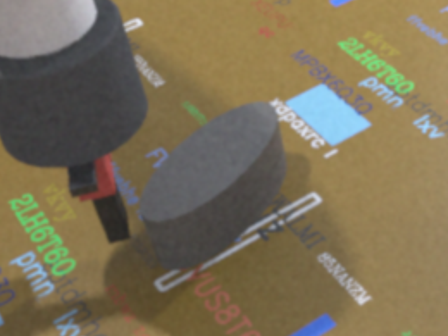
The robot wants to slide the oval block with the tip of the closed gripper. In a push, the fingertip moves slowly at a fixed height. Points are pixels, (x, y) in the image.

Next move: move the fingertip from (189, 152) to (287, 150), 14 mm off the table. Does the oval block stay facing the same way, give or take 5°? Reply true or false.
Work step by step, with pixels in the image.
In the image, it goes mostly right.
The center of mass is at (218, 182). Projected to the push's height, it's at (220, 189).
The push's line passes above the center of mass.
Pushing right, above the center of mass, turns it clockwise.
Answer: false
